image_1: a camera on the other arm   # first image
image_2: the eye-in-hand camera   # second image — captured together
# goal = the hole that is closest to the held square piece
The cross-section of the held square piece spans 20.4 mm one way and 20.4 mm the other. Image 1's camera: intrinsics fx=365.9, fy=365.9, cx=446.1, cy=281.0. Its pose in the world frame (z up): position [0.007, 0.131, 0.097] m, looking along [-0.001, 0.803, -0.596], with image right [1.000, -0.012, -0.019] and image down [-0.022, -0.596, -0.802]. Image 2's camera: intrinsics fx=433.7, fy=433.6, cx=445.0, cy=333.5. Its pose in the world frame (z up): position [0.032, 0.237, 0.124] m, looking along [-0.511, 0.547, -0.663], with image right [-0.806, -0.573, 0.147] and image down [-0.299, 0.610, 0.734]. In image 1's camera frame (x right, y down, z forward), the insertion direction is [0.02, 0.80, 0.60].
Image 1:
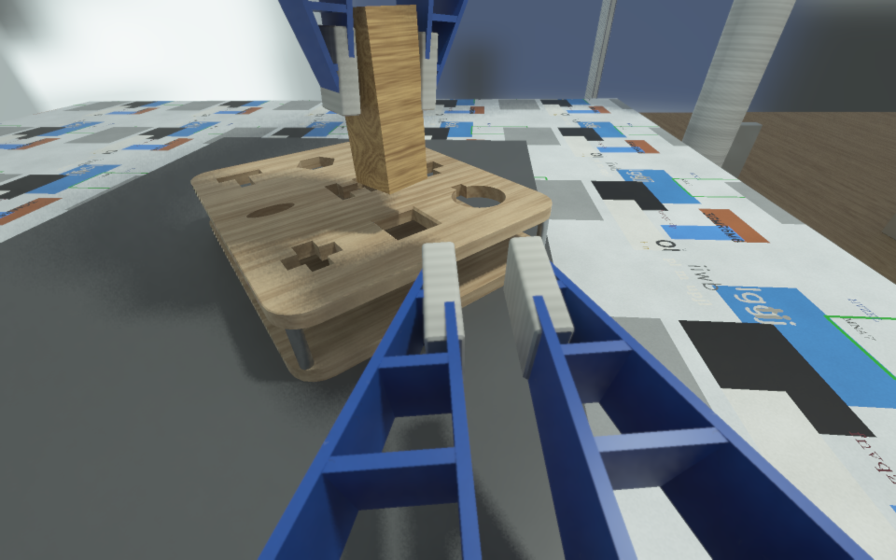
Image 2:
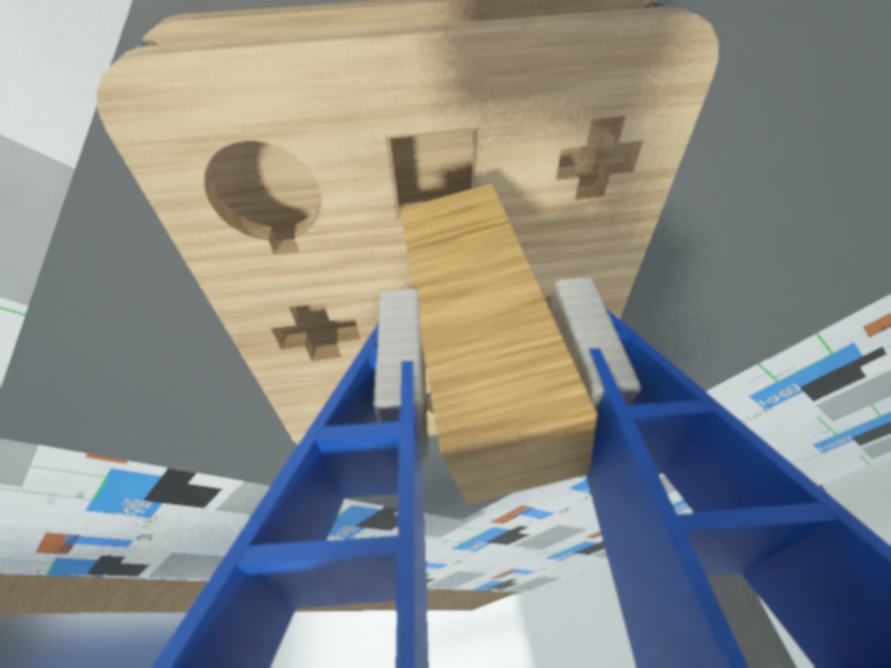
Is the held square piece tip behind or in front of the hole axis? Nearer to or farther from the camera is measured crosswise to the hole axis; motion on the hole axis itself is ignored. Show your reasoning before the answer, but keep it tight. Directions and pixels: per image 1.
Image 1: tip at (392, 180), hole at (405, 221)
Image 2: tip at (454, 234), hole at (436, 177)
Let g be the gap along the axis, d the offset away from image 1's camera, and s the offset to the right in image 1
s ≈ -3.9 mm
In image 1 it looks 17.2 mm out along the axis: 0.89 g + 0.45 d + 0.01 s = 17.2
In image 2 it looks 0.6 mm across the axis (right is positive): -0.66 d - 0.75 s = 0.6
Solving: g = 17.6 mm, d = 3.5 mm
Answer: Behind
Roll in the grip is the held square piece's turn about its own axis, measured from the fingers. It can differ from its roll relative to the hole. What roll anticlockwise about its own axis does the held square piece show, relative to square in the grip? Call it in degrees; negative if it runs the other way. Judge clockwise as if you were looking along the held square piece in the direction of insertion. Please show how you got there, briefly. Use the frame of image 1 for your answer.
Across its tip, its midline runs from (372, 188) to (410, 173)
Square in the fingers, that would run from (370, 186) to (412, 174)
So it's rolled about 10° anticlockwise
Answer: +10
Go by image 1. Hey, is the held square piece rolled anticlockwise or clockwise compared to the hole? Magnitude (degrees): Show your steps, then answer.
Across its tip, its midline runs from (372, 188) to (410, 173)
Matched to the hole, that would run from (370, 186) to (413, 174)
So it's rolled about 10° anticlockwise
Answer: Anticlockwise, 10°
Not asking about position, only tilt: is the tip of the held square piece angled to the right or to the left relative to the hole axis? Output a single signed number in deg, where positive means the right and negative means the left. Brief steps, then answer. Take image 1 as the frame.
Tip at (392, 180)
50 mm back along its center line: (373, 33)
If it were straight, that would be at (376, 33)
The difference has a component of 2.1 px to the left
At about 3.07 px/mm, that's 2.1 / 3.07 = 0.7 mm
Its rear end leans asin(0.7 / 50) = 1° that way, so its tip points to the right
Answer: +1
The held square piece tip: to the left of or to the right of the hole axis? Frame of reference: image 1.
Left
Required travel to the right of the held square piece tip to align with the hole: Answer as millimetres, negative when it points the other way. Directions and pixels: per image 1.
+3.9
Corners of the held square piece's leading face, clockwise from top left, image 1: (357, 182), (394, 168), (427, 178), (389, 194)
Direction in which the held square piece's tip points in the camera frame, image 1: [0.03, 0.80, 0.60]
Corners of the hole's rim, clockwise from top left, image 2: (390, 140), (478, 131), (476, 209), (399, 218)
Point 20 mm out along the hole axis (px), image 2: (448, 222)
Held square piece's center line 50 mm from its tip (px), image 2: (510, 422)
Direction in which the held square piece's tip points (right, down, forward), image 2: [-0.16, -0.74, 0.66]
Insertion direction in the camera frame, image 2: [-0.15, -0.73, 0.66]
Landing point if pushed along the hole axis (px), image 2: (443, 195)
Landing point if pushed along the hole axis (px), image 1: (396, 218)
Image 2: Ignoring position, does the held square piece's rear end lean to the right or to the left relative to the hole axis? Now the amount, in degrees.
Right, 1°
